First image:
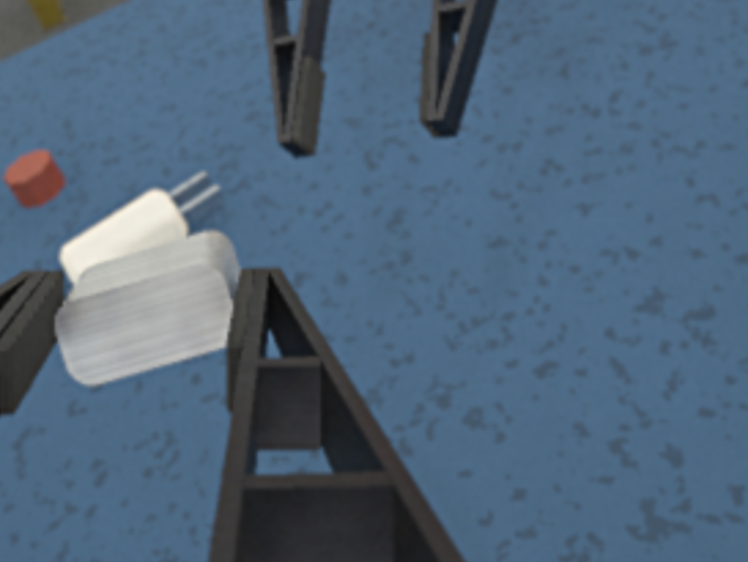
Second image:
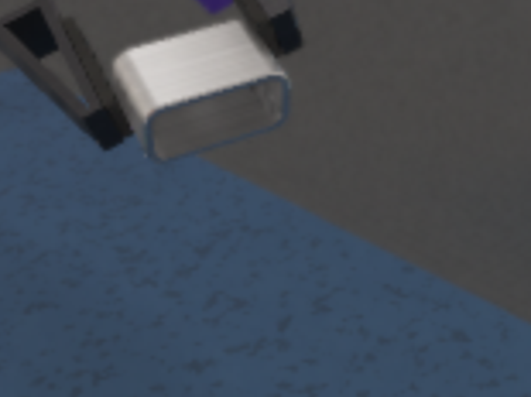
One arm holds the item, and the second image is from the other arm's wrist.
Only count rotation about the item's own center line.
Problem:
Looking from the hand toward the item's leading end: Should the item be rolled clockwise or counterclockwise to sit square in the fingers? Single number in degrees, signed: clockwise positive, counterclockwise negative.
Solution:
16
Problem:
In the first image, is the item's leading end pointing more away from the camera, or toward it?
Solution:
away
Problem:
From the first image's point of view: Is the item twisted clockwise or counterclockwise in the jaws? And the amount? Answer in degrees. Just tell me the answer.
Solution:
16° counterclockwise
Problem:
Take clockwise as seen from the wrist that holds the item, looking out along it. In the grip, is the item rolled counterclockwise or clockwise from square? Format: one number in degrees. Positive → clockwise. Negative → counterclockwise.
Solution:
-16
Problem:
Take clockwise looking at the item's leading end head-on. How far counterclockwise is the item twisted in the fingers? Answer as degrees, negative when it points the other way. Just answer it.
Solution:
-16
